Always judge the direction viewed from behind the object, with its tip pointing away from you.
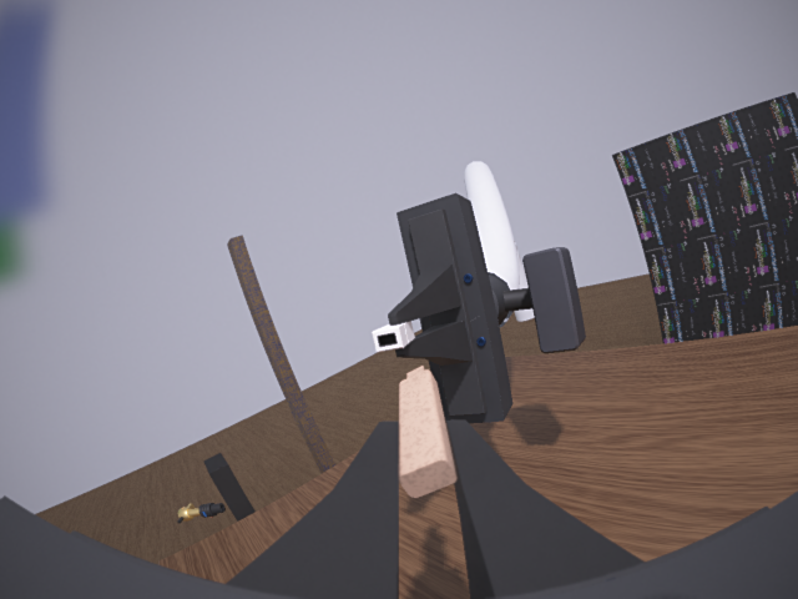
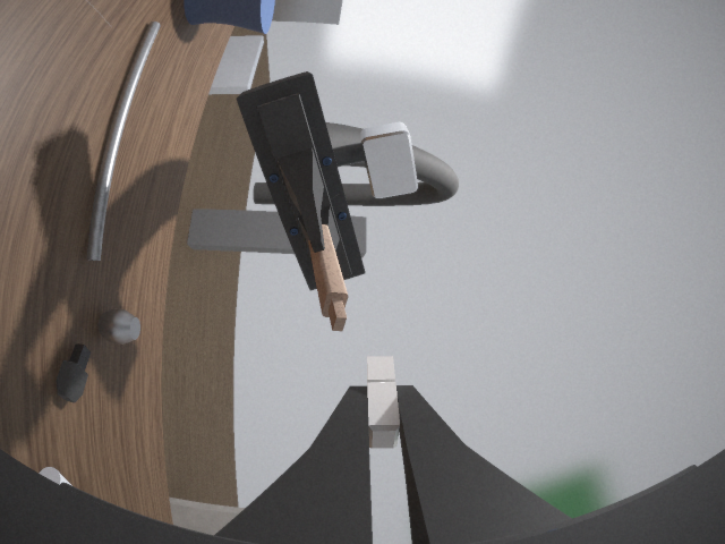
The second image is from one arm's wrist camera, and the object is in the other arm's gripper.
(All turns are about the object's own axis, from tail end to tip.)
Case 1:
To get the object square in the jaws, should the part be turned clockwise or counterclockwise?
clockwise
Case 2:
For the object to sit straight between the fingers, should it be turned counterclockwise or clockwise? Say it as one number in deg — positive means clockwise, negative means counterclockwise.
+28
